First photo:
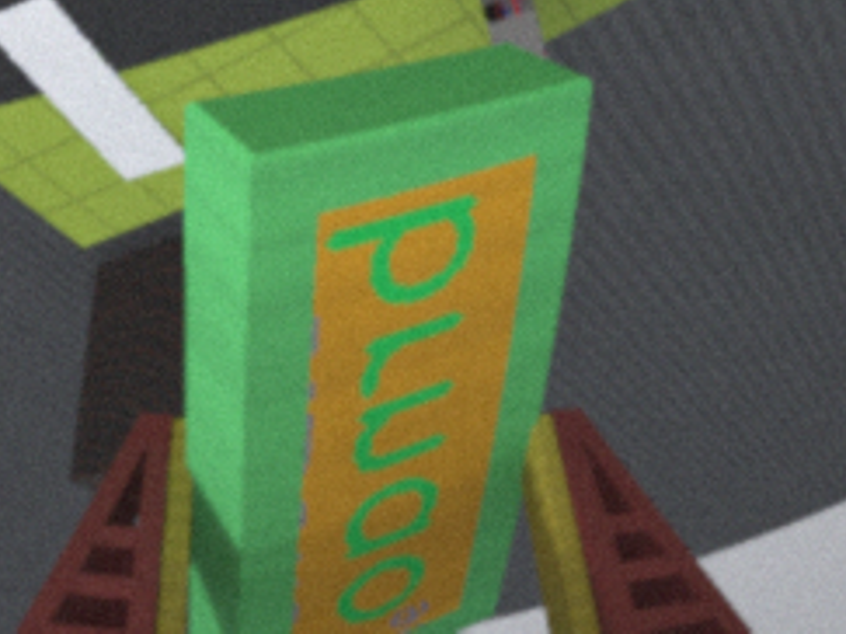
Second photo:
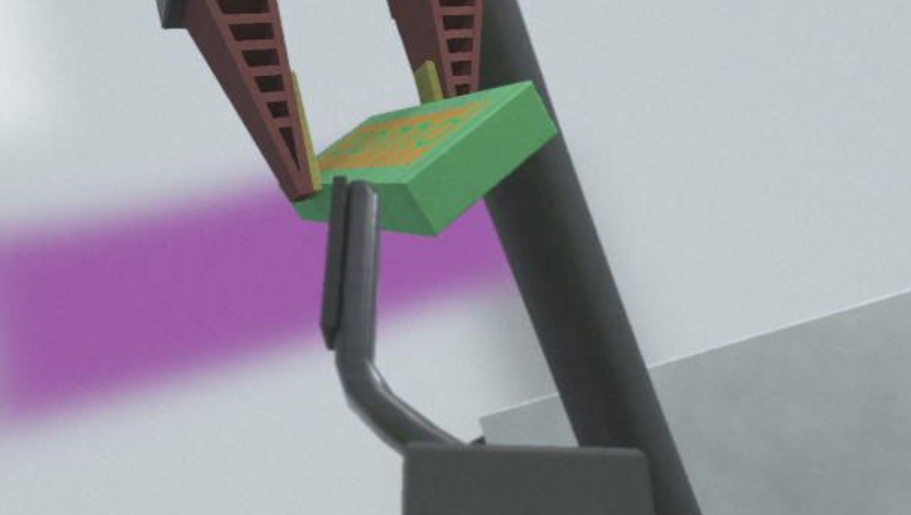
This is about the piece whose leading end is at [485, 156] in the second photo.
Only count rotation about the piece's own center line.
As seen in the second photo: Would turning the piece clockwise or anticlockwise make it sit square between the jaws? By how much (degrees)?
Clockwise, 27°
